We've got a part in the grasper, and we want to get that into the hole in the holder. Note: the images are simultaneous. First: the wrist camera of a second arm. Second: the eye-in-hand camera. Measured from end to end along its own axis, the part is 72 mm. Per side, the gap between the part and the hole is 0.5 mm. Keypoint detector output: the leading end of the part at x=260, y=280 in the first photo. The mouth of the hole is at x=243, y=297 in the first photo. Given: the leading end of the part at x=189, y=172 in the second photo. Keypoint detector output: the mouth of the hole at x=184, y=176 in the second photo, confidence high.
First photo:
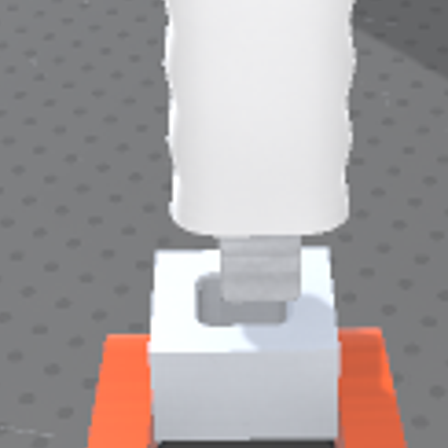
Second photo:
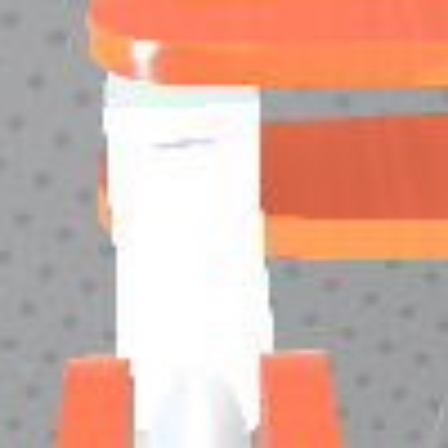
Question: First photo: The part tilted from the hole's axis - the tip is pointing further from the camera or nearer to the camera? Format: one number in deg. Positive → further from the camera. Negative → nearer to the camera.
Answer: 0
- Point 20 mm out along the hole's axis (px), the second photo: x=188, y=272
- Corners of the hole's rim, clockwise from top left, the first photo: x=199, y=274, x=285, y=272, x=289, y=322, x=198, y=324
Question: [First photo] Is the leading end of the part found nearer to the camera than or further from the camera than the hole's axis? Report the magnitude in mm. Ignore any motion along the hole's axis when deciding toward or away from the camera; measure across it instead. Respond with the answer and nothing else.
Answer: 0 mm
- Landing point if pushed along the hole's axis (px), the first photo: x=260, y=300
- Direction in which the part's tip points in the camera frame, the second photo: [0.01, -0.55, 0.83]
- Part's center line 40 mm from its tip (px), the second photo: x=196, y=386
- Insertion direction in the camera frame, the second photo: [0.01, -0.56, 0.83]
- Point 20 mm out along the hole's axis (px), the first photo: x=238, y=93
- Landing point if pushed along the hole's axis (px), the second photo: x=188, y=163
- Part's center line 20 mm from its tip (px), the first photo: x=259, y=71
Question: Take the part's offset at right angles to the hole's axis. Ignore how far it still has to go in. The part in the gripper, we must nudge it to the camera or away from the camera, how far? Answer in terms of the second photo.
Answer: Away from the camera, 2 mm.
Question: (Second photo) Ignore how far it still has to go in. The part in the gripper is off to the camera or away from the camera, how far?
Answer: To the camera, 2 mm.
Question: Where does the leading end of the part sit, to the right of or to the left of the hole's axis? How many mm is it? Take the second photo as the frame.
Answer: Right, 1 mm
